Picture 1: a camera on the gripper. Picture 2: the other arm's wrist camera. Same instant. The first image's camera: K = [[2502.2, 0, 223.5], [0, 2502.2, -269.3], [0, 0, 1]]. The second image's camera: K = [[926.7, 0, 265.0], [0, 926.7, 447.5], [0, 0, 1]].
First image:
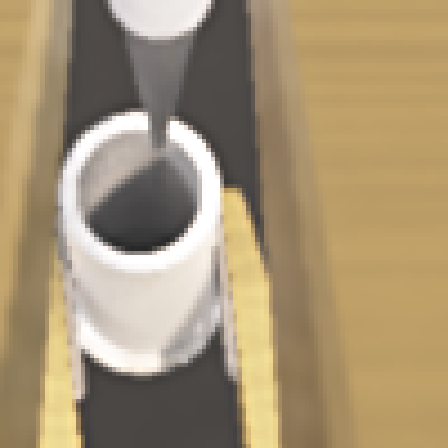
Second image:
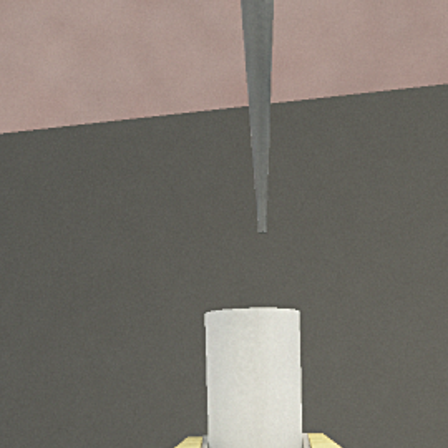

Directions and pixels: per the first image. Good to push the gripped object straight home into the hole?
Yes. It's lined up and straight, so push it straight in.
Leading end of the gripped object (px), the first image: (158, 143)
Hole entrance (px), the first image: (139, 191)
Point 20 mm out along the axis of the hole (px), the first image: (137, 131)
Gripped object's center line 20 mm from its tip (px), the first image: (159, 74)
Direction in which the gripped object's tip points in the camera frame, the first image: [-0.03, 0.39, 0.92]
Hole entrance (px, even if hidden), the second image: (252, 312)
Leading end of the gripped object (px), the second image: (262, 232)
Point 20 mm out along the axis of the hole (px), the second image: (248, 165)
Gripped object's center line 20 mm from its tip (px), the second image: (259, 84)
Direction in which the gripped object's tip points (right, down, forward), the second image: [0.02, 1.00, 0.05]
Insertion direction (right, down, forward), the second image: [0.02, 1.00, 0.05]
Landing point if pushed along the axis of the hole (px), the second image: (264, 313)
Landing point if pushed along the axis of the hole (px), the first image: (158, 175)
